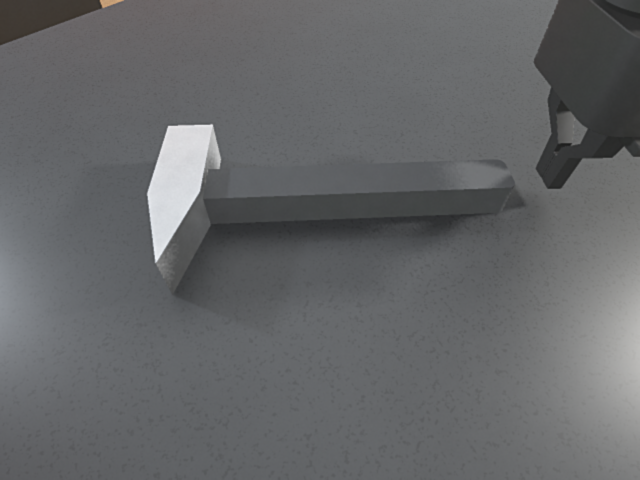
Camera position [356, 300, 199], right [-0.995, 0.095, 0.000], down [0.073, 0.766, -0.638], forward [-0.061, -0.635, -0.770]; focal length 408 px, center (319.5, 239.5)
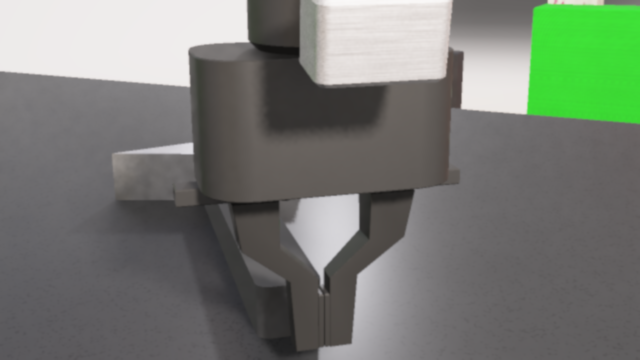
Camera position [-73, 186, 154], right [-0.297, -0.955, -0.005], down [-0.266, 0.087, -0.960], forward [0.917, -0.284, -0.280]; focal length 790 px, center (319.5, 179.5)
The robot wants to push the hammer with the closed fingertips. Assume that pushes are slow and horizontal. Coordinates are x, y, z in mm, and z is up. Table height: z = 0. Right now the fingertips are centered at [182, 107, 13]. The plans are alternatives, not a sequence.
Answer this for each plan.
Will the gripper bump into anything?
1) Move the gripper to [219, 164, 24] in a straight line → No
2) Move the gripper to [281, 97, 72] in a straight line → No
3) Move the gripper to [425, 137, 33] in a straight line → Yes
